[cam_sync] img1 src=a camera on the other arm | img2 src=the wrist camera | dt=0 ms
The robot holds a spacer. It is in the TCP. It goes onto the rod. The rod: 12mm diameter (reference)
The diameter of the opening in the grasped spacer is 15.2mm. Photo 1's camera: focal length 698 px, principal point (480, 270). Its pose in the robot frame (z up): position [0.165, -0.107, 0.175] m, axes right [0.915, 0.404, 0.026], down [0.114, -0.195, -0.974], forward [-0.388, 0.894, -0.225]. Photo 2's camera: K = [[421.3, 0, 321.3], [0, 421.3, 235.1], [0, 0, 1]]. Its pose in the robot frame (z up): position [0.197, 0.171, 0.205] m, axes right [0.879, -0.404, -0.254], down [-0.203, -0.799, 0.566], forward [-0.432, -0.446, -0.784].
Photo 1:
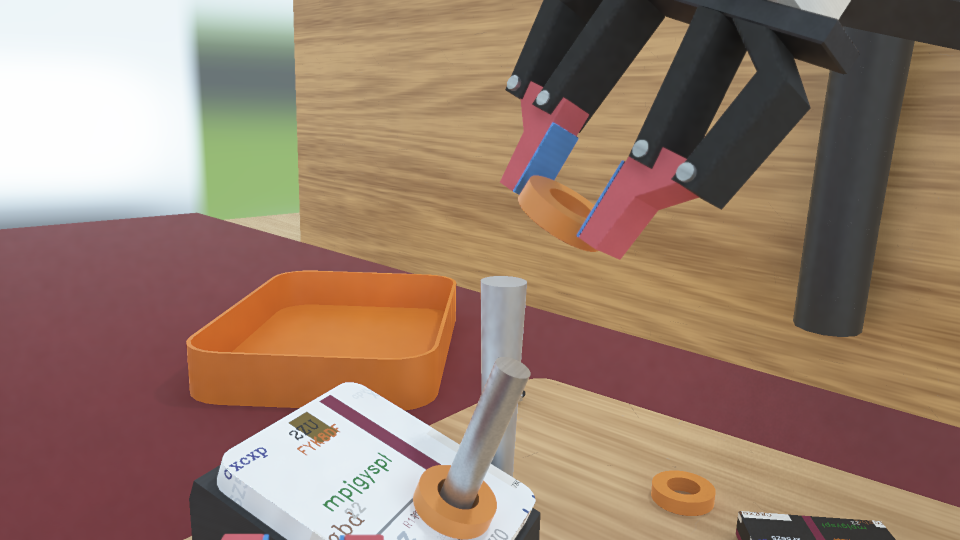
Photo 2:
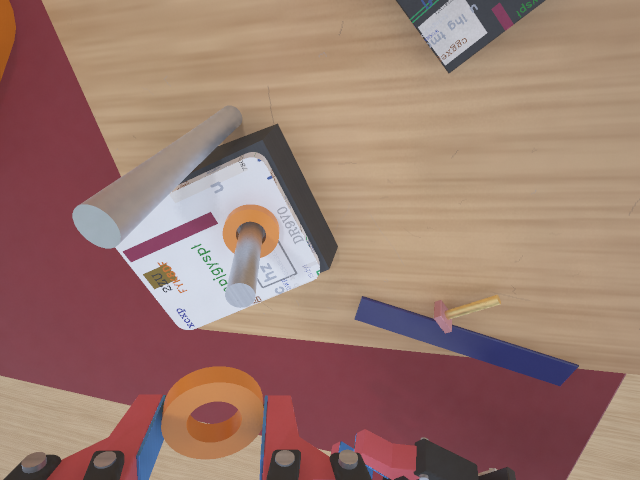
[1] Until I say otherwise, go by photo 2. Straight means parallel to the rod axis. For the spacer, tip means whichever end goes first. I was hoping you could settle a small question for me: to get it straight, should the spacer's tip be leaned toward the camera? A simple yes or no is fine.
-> Yes

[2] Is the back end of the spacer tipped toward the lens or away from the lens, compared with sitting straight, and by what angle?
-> Toward the lens, 6°

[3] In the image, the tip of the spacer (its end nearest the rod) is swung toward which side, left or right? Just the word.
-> left

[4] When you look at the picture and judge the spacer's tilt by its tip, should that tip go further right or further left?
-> The tip should go further right.

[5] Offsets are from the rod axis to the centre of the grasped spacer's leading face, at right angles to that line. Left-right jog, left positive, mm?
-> -2 mm

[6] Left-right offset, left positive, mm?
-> 2 mm

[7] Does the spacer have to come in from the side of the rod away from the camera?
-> Yes

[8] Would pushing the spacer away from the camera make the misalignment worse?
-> Yes
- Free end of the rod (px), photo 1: (513, 367)
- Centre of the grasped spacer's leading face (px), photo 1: (559, 222)
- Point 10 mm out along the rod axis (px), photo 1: (524, 341)
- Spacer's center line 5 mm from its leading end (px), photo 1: (568, 208)
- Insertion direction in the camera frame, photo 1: [-0.34, 0.87, 0.35]
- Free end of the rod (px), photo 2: (240, 295)
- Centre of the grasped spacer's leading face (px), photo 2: (214, 404)
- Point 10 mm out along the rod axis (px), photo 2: (237, 311)
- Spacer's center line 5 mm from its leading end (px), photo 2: (214, 417)
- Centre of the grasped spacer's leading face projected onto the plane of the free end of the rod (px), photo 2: (234, 303)
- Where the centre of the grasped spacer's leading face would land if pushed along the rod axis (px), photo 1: (499, 363)
